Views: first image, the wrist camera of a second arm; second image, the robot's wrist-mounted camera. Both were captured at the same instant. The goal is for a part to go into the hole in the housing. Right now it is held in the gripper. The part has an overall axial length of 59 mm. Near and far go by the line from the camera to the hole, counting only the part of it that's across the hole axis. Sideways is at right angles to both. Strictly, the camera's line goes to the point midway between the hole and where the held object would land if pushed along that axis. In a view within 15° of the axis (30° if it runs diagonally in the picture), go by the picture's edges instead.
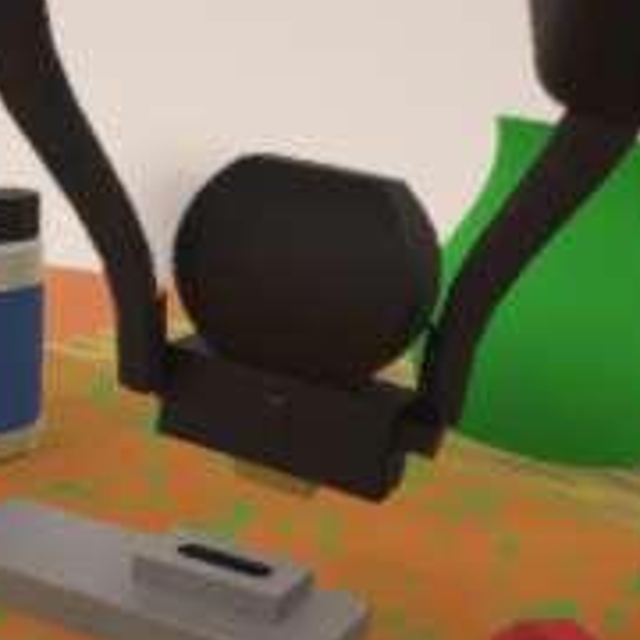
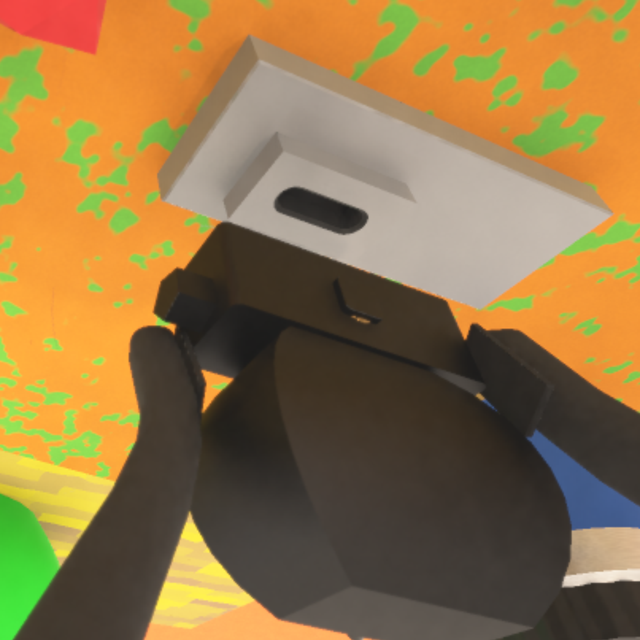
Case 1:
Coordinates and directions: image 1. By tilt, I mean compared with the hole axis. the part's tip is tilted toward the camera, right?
no

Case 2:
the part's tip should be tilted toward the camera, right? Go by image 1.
yes

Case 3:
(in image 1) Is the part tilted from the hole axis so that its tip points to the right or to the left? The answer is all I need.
left

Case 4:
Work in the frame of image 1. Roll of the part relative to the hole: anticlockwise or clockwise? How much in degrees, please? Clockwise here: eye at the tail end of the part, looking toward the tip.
anticlockwise, 2°

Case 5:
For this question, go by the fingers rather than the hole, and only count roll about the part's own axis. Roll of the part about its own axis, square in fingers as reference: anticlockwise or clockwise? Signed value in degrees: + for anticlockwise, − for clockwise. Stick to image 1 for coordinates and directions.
-20

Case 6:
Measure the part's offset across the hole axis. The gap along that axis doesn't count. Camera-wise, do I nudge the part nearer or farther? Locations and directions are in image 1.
farther

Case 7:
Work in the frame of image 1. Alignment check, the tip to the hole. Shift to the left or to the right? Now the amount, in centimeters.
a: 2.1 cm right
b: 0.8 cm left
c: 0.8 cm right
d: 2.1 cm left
b

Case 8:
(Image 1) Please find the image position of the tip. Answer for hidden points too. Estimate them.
[273, 485]

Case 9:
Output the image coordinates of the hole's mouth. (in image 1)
[224, 560]

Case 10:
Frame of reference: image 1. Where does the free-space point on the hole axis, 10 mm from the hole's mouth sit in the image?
[229, 512]

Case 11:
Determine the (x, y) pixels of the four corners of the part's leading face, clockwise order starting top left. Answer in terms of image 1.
[232, 475], [240, 471], [314, 495], [307, 500]

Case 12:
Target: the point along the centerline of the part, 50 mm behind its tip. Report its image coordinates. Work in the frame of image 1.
[316, 218]

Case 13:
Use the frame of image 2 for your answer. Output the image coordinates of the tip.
[305, 268]

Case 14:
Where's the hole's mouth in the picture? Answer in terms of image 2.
[321, 211]

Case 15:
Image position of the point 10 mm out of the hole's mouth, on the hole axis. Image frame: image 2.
[335, 247]

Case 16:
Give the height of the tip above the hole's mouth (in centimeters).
1.7 cm

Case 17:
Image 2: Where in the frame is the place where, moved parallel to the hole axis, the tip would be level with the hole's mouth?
[283, 205]

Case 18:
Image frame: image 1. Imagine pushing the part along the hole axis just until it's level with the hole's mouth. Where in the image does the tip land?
[263, 568]

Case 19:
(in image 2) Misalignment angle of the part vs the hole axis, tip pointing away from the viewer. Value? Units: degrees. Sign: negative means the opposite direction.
+3

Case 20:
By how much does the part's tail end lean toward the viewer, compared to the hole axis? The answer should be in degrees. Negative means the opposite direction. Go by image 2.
+3
